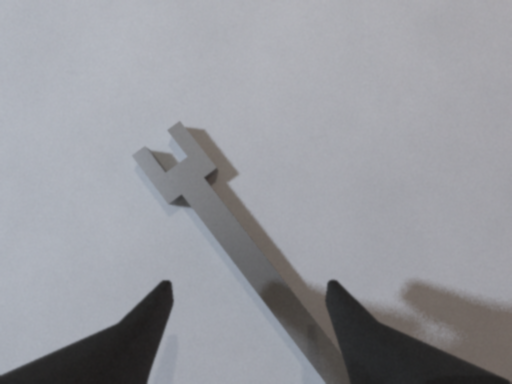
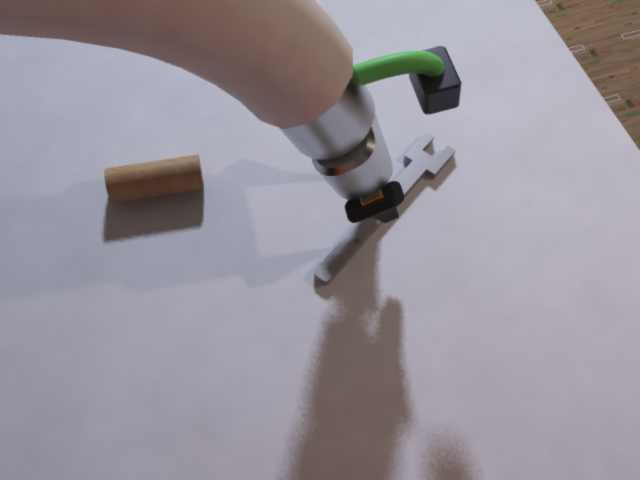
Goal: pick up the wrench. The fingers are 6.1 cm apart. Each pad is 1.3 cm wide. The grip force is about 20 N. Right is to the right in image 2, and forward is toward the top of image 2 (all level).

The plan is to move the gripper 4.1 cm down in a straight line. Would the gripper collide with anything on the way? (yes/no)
yes
